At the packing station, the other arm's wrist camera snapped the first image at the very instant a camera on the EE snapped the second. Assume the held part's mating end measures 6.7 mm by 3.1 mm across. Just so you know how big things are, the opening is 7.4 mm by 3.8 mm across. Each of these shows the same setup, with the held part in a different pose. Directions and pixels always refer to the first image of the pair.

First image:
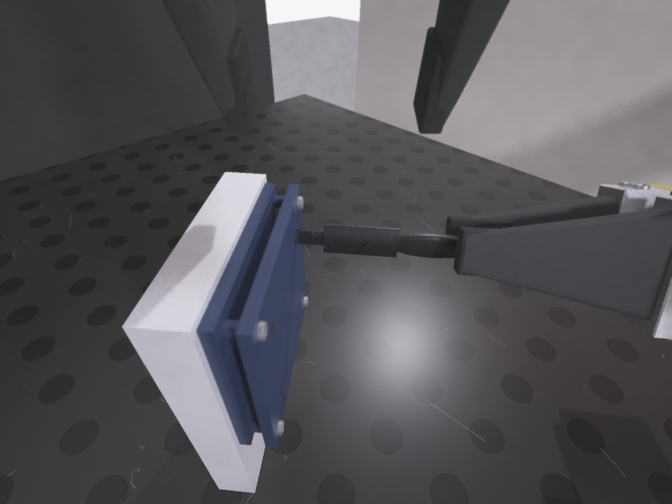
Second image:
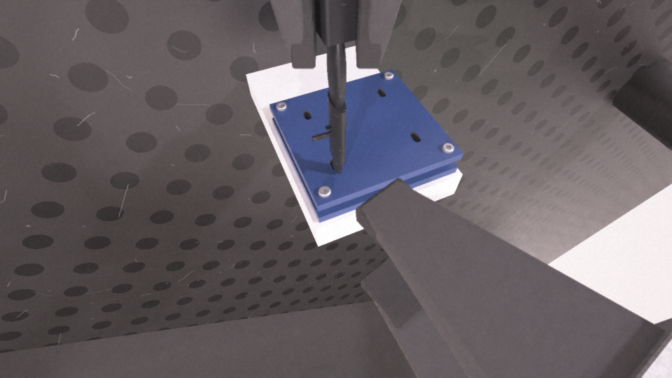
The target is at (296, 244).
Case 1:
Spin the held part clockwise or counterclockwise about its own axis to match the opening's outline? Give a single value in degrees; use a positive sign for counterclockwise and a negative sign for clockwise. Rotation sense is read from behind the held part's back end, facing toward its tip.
+2.2
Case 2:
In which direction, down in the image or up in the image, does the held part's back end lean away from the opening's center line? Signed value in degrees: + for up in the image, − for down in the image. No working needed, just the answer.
0.0
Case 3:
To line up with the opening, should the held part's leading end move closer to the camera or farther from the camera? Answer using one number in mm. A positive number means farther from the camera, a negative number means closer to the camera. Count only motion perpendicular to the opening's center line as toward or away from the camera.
+2.4
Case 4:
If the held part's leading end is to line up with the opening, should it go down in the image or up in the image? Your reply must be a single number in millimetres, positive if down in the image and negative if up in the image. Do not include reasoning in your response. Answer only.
+3.2
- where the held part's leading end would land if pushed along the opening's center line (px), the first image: (295, 236)
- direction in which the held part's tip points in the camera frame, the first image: [-1.00, -0.07, 0.05]

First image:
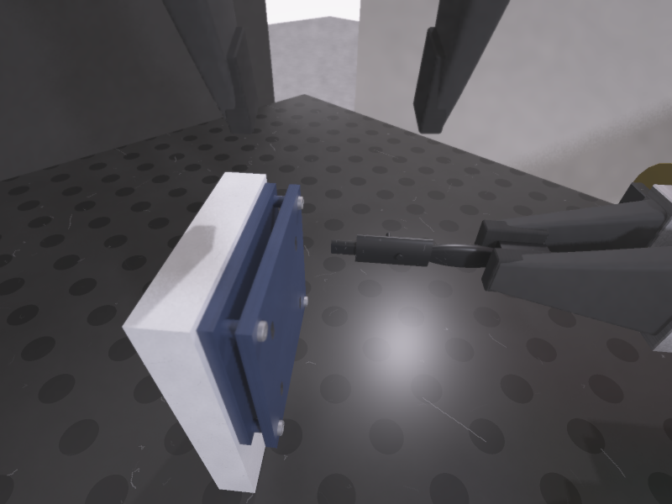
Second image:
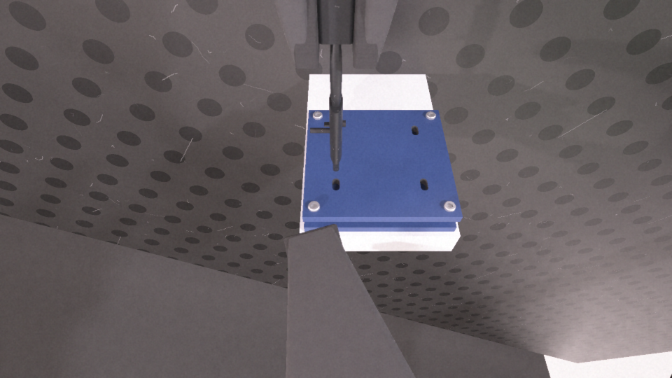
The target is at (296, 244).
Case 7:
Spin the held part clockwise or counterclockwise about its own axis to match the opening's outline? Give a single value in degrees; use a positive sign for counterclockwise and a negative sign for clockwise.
0.0
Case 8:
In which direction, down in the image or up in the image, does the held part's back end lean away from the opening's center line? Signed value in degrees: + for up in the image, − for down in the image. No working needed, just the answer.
0.0
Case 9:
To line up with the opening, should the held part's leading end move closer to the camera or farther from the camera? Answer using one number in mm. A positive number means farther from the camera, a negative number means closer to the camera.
0.0
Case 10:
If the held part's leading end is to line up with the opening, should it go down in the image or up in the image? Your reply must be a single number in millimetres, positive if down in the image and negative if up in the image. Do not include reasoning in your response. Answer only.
0.0
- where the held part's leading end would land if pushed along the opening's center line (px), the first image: (296, 244)
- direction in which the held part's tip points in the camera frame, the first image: [-1.00, -0.07, 0.05]

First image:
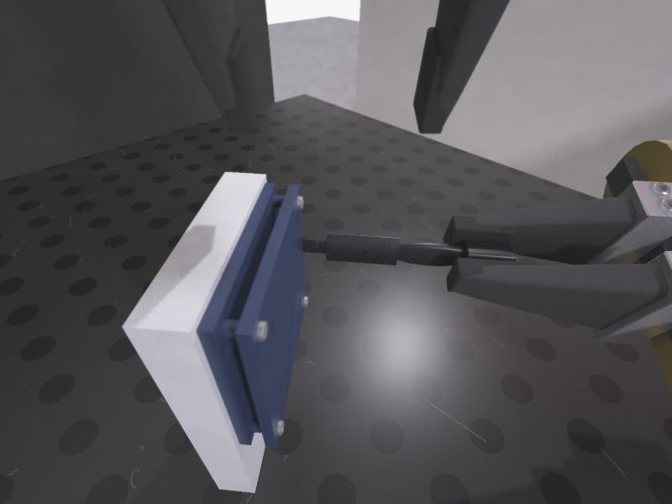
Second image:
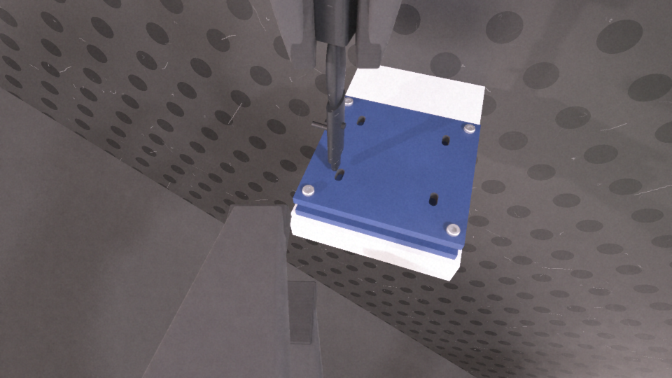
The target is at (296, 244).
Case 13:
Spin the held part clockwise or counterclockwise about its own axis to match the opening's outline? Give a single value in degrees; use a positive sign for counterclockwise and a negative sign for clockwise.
+3.7
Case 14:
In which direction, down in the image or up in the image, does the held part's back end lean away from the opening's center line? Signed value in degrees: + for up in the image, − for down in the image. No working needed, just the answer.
0.0
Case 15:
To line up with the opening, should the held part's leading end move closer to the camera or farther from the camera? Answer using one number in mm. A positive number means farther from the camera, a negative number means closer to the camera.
-3.6
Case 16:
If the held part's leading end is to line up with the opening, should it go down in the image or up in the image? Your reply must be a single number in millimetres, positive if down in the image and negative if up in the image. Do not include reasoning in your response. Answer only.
-0.2
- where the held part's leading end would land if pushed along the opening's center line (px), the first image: (297, 244)
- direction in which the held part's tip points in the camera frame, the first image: [-1.00, -0.07, 0.05]

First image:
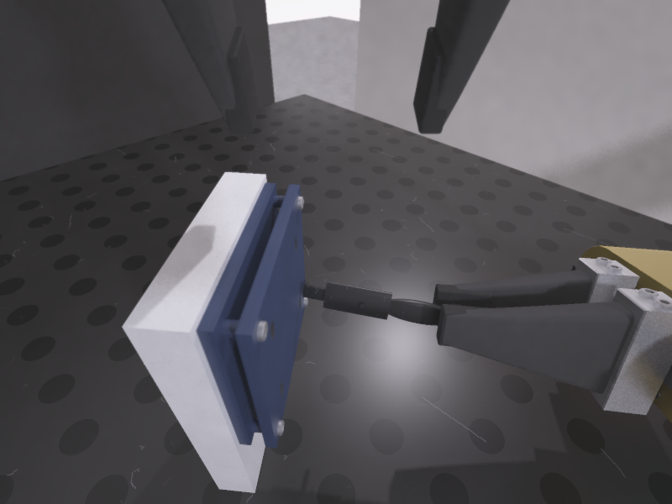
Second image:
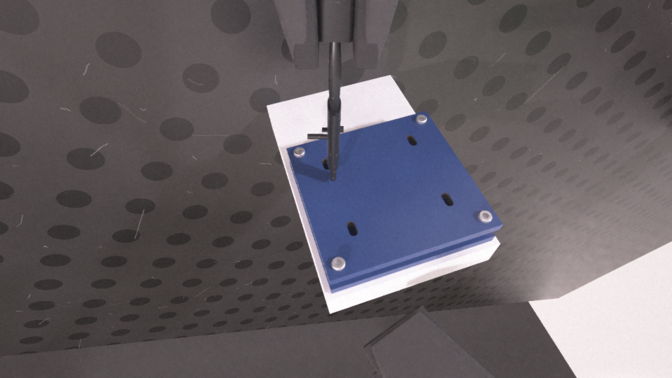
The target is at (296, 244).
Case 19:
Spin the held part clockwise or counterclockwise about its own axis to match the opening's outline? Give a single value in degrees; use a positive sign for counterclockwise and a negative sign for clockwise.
+17.9
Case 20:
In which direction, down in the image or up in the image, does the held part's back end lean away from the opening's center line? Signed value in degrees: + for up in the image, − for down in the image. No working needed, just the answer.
-6.1
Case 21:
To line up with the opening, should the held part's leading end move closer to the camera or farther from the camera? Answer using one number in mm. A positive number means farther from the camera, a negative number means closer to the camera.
-19.1
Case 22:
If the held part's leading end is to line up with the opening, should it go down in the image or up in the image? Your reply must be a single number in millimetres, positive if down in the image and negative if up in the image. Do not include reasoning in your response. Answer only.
-20.3
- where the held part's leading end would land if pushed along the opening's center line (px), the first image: (299, 290)
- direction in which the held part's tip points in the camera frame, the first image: [-0.98, -0.18, 0.07]
